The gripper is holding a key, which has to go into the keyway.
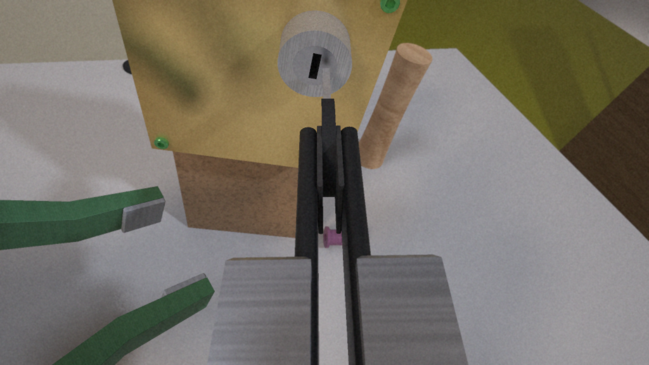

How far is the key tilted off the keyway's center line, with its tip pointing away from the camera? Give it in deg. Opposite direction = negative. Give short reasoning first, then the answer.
If it were straight, the key would be seen about 34° from end-on
It's seen about 34° from end-on
Its tail end leans 34 - 34 = 0°
So: 0

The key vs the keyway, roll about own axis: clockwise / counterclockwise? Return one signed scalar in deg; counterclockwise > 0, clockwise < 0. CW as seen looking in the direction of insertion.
12

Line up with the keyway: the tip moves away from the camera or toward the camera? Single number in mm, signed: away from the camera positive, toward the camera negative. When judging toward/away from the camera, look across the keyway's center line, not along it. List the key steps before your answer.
Tip at (325, 74), keyway at (314, 66)
Gap along the axis ≈ 4.0 mm
Pushed straight in, it lands at (325, 67)
Its miss has a component of 1.1 px away from the camera
Scale that way ≈ 2.63 px/mm
Offset = 1.1 / 2.63 = 0.4 mm
So: -0.4

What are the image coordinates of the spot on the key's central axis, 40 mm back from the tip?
(328, 165)

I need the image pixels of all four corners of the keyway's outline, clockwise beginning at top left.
(313, 52), (321, 54), (316, 79), (308, 77)

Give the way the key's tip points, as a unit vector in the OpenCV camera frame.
[-0.02, -0.78, 0.62]
